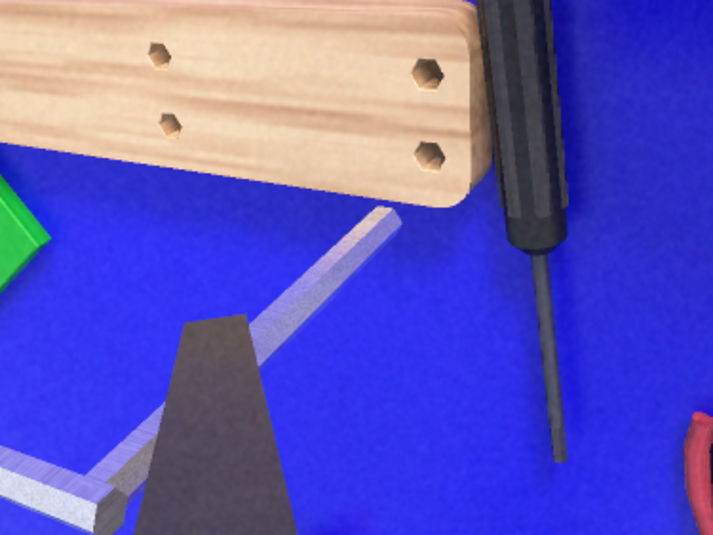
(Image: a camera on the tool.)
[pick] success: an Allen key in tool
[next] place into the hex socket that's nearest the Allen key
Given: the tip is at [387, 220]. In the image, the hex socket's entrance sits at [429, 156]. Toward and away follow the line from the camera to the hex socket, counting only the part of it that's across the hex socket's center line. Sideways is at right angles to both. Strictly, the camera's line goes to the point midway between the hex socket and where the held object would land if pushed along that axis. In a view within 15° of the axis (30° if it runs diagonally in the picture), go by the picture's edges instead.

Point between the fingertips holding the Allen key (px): [223, 363]
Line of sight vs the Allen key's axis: 36.1 deg
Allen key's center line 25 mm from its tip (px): [321, 283]
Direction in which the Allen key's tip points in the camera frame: [0.54, -0.42, 0.73]
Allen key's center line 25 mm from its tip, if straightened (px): [320, 284]
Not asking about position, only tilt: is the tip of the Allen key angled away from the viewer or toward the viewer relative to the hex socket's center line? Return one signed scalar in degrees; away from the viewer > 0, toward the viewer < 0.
0.4
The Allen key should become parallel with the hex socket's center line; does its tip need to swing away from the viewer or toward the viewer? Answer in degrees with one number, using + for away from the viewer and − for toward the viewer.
-0.4
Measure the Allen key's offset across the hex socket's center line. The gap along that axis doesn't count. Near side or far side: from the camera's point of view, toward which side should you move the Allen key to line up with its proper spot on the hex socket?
Far side
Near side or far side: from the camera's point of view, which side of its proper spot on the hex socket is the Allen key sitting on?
Near side
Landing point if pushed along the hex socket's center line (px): [450, 159]
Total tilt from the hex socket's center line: 0.4 deg
